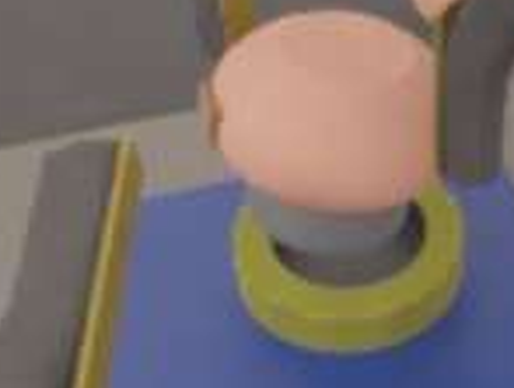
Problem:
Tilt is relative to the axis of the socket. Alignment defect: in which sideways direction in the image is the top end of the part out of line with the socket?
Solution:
Right
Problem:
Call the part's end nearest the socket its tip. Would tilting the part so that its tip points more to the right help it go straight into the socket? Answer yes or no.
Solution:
yes
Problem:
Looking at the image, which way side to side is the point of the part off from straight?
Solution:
Left
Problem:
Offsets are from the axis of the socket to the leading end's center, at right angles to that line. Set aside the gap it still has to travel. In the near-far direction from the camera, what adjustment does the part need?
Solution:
Move it farther from the camera.
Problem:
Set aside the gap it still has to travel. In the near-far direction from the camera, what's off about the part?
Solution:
It's too near the camera.
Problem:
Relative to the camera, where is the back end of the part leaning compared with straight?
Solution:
Away from the camera
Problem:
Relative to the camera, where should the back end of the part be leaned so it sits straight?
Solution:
Toward the camera
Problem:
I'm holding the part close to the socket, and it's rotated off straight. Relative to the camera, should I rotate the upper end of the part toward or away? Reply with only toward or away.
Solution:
toward
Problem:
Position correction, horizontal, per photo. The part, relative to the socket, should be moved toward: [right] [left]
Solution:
Right
